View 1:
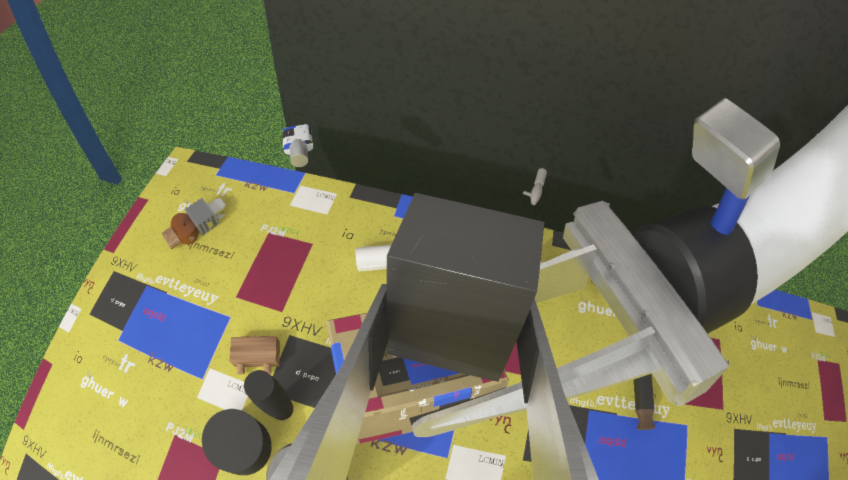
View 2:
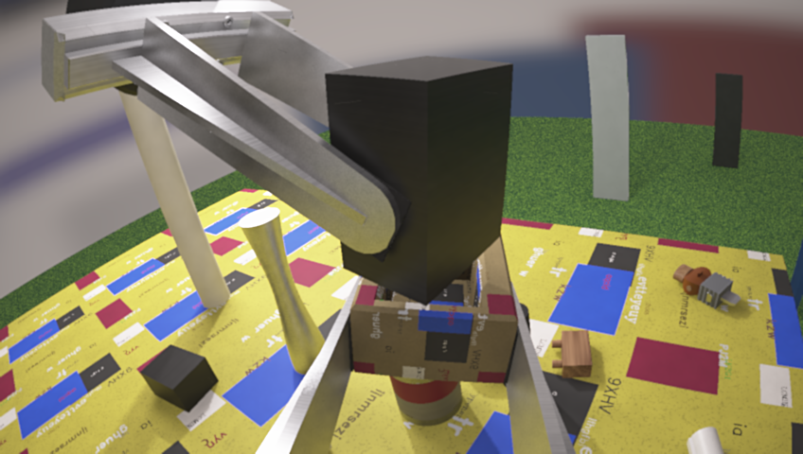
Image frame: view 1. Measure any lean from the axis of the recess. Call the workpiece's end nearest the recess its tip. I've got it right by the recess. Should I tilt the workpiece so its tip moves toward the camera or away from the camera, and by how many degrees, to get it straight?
Tip toward the camera, 1.6°
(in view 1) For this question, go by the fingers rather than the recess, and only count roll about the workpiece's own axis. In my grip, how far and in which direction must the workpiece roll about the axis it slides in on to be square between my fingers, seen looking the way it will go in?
8.7° counterclockwise
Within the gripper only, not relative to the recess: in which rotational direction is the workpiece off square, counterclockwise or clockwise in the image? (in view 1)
Clockwise
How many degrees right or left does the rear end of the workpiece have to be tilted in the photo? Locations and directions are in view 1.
2.0° left.
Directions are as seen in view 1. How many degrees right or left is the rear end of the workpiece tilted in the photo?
2.0° right.
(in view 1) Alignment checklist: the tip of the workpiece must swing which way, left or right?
right
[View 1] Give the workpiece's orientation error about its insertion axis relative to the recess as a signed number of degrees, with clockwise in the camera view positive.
31.1°
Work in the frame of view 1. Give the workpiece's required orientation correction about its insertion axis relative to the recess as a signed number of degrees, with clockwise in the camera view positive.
-31.1°
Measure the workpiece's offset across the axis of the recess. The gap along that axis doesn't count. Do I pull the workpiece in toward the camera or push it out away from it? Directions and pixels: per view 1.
Pull it in toward the camera, 1.1 mm.
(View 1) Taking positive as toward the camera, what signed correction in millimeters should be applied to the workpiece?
+1.1 mm
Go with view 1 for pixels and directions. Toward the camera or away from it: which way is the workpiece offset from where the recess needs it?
Away
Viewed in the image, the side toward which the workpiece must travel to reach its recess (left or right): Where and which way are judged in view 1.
Left
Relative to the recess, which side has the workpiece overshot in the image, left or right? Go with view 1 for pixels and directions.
Right
